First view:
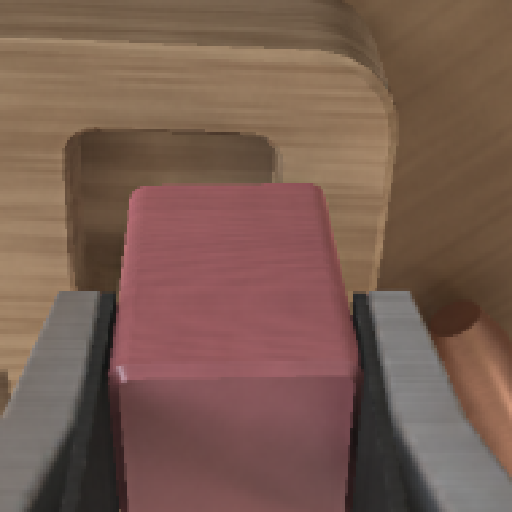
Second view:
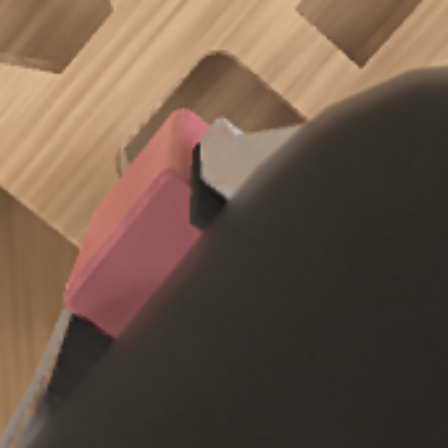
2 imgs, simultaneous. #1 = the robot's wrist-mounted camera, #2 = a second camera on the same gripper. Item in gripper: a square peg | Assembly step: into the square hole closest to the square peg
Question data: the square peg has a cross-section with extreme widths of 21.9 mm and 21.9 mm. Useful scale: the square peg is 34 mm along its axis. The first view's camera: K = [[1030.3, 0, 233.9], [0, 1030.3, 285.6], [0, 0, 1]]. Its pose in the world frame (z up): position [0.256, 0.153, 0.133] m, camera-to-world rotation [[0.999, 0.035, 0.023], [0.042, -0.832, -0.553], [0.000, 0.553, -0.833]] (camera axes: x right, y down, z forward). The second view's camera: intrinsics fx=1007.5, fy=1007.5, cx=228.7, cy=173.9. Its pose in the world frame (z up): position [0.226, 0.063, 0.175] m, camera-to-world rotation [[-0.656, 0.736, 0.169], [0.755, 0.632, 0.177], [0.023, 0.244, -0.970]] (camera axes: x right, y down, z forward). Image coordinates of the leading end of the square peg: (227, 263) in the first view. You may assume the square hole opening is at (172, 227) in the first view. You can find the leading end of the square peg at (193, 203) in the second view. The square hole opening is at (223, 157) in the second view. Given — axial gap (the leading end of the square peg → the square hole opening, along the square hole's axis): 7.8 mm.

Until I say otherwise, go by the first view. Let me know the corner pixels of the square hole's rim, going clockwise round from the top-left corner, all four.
(66, 131), (280, 139), (268, 313), (75, 307)
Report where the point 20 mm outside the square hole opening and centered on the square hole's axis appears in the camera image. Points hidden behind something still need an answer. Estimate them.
(163, 322)
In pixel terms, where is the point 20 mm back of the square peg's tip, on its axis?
(232, 368)
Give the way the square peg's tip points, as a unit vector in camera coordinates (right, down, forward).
[-0.03, -0.55, 0.84]
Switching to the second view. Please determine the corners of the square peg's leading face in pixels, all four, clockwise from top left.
(181, 110), (288, 192), (204, 290), (99, 213)
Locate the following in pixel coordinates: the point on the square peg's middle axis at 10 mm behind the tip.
(191, 224)
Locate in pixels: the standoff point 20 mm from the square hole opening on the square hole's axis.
(225, 191)
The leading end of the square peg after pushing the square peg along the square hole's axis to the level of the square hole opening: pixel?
(194, 189)
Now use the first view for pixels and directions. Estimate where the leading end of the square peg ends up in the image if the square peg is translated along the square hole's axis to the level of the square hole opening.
(228, 230)
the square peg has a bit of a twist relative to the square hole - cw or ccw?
ccw
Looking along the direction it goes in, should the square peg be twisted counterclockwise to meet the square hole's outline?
No.
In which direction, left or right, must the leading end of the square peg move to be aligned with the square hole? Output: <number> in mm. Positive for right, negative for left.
-7
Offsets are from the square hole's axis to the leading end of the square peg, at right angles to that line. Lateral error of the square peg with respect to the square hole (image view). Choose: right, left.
Right
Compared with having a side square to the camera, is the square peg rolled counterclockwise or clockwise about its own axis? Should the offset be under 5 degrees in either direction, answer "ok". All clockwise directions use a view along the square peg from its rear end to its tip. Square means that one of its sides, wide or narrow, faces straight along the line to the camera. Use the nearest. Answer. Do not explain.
ok
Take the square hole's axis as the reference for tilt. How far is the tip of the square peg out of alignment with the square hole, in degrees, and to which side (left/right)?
2 degrees, left
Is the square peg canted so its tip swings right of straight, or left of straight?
Left
